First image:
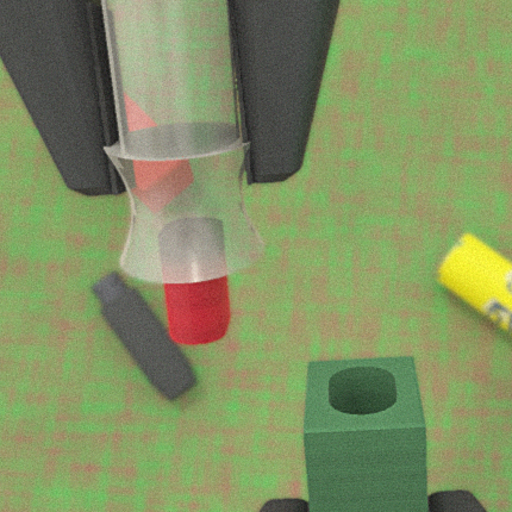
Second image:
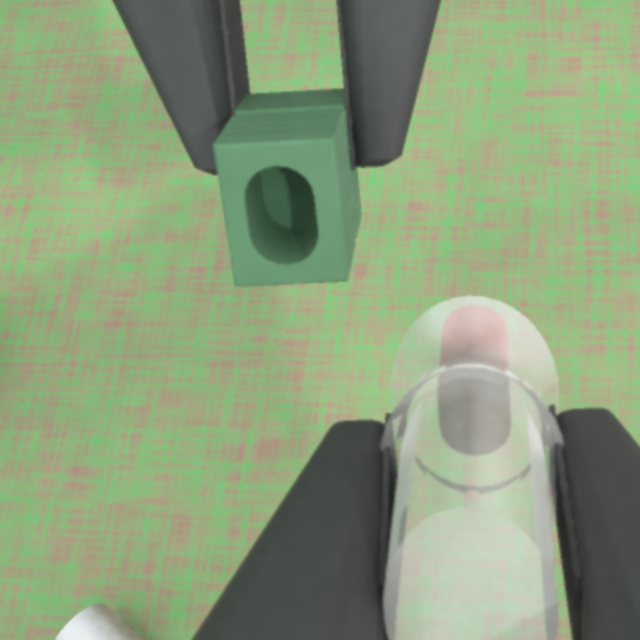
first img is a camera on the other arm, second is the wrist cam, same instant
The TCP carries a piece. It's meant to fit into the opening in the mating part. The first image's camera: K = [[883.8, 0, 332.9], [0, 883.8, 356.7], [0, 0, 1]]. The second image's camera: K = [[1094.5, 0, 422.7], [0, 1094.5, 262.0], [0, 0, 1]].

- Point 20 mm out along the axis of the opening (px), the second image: (252, 291)
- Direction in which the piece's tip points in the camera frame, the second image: [0.05, -0.42, 0.90]
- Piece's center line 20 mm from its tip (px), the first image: (186, 182)
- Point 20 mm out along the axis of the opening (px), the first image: (353, 226)

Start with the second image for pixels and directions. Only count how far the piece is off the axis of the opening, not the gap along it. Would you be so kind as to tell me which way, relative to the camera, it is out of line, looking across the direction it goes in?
Away from the camera

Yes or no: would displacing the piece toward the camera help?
Yes

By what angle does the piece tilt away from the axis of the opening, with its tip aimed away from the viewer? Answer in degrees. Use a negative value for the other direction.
-1
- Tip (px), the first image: (201, 328)
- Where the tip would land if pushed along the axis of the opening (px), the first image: (202, 338)
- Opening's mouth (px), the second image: (281, 216)
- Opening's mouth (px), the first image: (362, 389)

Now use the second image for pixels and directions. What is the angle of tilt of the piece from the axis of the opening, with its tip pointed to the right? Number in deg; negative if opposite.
1

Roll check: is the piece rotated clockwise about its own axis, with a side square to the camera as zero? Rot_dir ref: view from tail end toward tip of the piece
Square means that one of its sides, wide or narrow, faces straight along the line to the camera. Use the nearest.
No
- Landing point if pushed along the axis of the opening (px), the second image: (475, 340)
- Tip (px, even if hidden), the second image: (475, 346)
